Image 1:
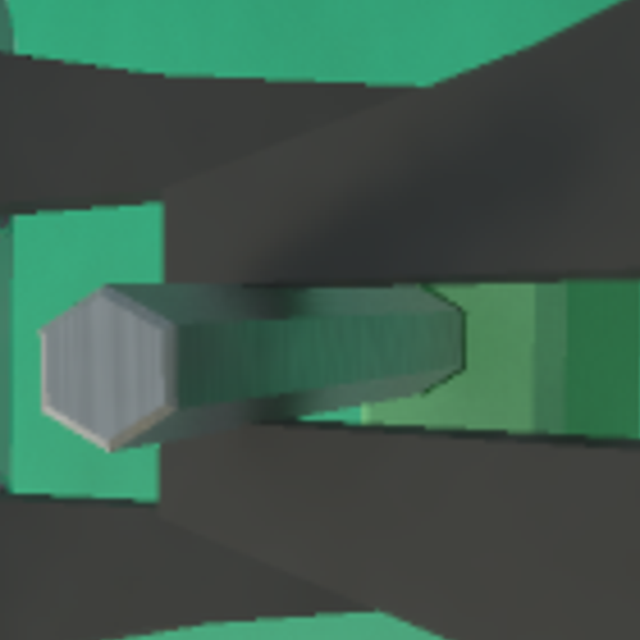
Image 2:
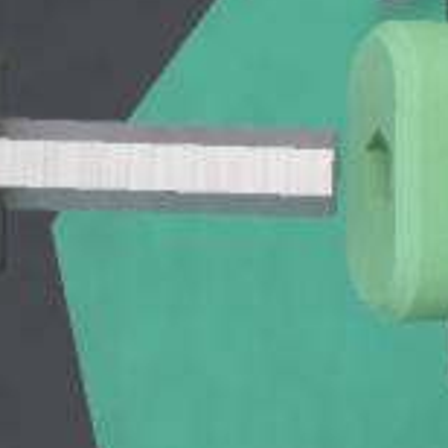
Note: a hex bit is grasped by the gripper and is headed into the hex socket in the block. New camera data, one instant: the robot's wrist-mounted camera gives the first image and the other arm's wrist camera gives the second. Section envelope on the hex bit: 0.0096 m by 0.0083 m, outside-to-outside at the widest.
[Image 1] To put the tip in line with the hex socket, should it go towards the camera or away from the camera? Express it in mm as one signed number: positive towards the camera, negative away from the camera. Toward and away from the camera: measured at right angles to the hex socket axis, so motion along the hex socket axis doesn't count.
-1.6
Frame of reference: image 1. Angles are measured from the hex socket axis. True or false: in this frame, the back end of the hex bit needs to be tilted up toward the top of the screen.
True
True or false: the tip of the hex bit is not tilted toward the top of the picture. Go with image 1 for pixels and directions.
False
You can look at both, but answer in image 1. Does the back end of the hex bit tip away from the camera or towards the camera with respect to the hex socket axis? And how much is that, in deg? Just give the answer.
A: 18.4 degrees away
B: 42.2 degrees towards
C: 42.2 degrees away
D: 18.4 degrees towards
D
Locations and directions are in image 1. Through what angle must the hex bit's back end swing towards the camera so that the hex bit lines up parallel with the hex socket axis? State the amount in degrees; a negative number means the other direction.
-18.4
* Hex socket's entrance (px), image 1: [424, 339]
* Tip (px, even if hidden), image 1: [416, 339]
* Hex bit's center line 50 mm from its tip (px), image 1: [231, 356]
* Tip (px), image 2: [337, 173]
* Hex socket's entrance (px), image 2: [377, 174]
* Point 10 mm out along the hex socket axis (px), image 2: [288, 175]
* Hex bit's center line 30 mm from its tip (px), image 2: [57, 165]
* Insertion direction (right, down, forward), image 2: [0.93, 0.01, 0.37]
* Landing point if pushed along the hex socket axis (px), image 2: [372, 173]
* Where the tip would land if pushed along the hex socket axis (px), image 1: [440, 340]
